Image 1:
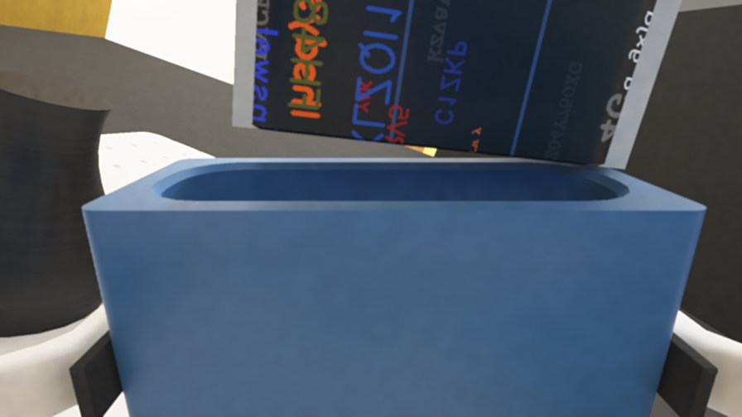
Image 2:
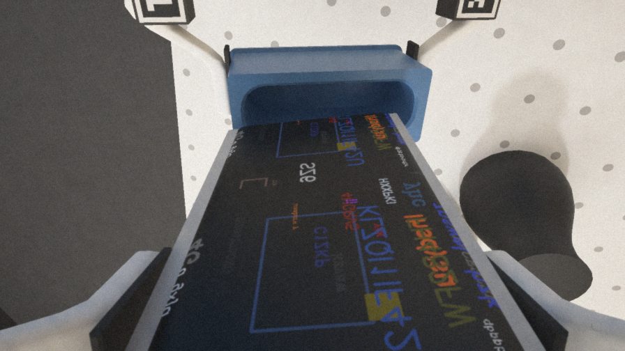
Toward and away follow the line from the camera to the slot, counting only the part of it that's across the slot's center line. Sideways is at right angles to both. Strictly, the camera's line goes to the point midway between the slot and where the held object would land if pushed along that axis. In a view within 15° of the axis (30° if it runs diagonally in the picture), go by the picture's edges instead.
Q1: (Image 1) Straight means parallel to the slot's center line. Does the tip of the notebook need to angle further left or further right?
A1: Further right

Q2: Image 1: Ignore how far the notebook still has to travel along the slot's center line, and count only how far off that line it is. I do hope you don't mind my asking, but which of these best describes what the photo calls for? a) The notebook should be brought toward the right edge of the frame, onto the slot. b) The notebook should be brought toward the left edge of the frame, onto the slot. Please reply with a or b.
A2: b

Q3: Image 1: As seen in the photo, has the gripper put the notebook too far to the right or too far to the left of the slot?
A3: It has put it too far to the right.

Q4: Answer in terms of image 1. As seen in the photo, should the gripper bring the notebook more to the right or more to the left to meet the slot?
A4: It should bring it more to the left.

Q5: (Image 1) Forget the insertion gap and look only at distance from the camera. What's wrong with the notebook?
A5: Too far from the camera.

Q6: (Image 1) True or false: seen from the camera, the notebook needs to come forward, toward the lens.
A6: True
